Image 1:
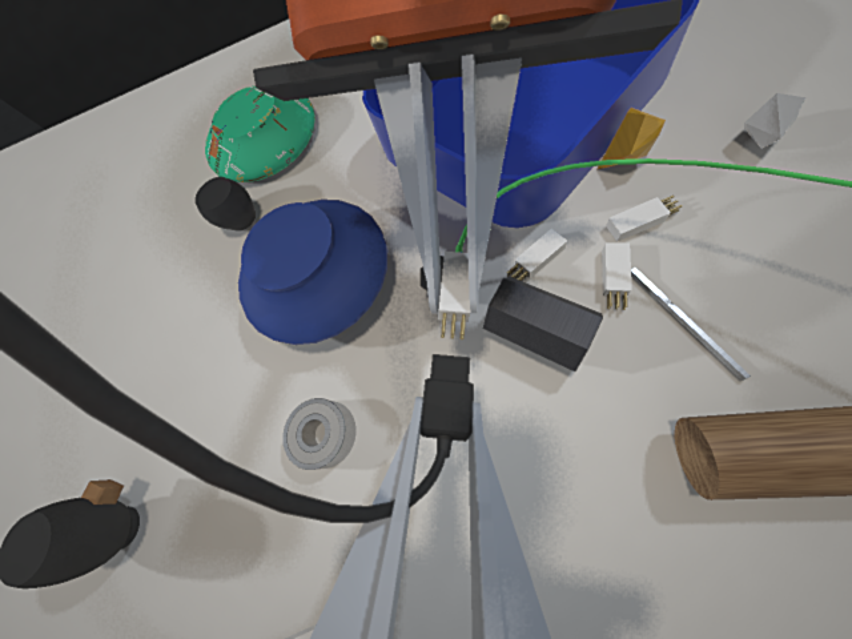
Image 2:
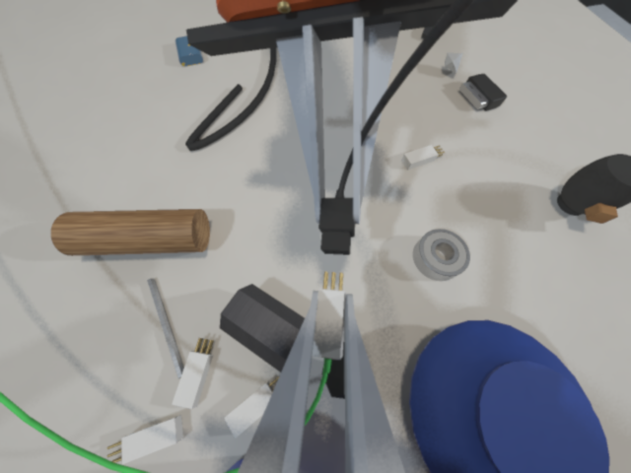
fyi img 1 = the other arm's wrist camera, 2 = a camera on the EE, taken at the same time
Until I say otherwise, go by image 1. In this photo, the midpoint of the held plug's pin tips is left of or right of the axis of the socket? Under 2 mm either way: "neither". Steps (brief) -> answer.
Tip at [452, 336], socket at [450, 360]
Gap along the axis ≈ 9.2 mm
Pushed straight in, it lands at [450, 360]
Its miss has a component of 0.1 px right
Scale that way ≈ 2.88 px/mm
Offset = 0.1 / 2.88 = 0.0 mm
=> neither
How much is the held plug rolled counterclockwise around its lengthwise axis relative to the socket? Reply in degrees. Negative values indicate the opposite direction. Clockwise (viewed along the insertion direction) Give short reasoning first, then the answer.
Across its tip, its midline runs from [441, 335] to [463, 337]
Matched to the socket, that would run from [441, 335] to [463, 337]
So it's rolled about 0°
=> 0
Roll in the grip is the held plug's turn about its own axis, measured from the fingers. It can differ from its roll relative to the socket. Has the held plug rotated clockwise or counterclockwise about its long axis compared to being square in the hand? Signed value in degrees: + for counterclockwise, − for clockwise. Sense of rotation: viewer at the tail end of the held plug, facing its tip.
11
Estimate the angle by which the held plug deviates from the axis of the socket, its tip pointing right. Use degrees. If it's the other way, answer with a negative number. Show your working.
Tip at [452, 336]
30 mm back along its center line: [457, 268]
If it were straight, that would be at [457, 268]
The difference has a component of 0.0 px left
At about 2.5 px/mm, that's 0.0 / 2.5 = 0.0 mm
Its tail end leans asin(0.0 / 30) = 0° that way
=> 0
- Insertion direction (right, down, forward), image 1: [-0.10, 0.87, -0.48]
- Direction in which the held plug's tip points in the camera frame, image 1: [-0.10, 0.87, -0.48]
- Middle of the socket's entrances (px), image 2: [335, 252]
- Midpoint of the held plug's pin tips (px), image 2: [334, 272]
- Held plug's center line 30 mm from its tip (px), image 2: [328, 343]
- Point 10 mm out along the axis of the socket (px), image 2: [333, 274]
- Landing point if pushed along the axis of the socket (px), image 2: [335, 252]
